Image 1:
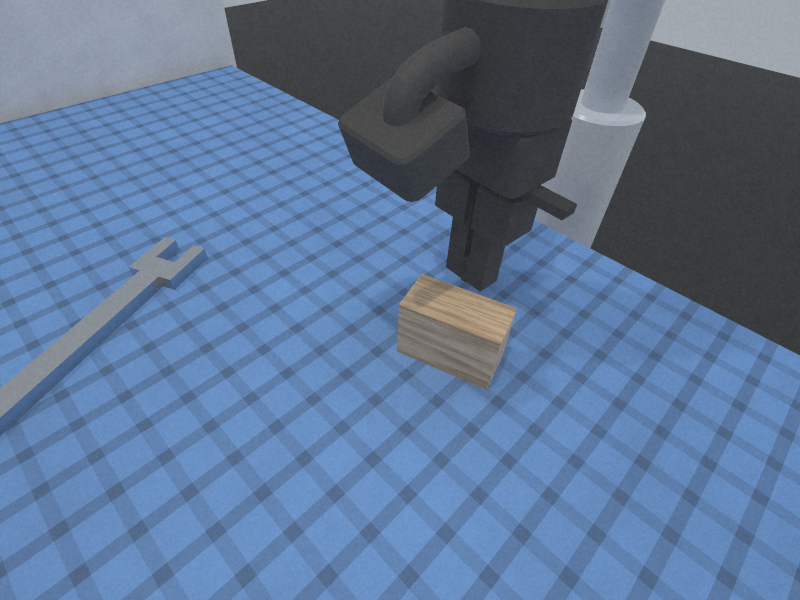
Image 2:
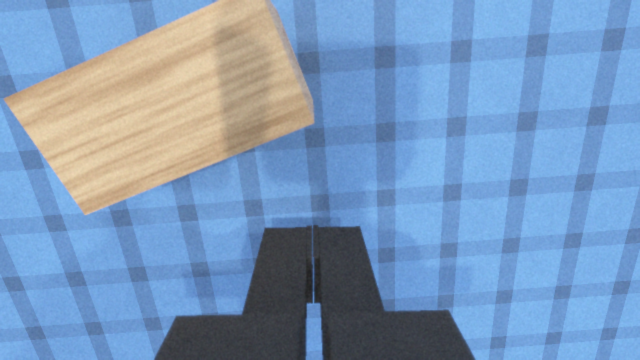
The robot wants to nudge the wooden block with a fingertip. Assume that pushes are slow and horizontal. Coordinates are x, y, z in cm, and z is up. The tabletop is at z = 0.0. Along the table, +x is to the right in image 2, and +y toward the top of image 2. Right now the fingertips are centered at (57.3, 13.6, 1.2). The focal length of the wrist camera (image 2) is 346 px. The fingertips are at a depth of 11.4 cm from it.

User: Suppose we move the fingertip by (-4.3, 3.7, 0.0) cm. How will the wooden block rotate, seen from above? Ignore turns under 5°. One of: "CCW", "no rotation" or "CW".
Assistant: CW

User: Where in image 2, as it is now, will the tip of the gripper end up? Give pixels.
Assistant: (165, 136)

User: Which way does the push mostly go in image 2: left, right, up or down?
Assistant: left
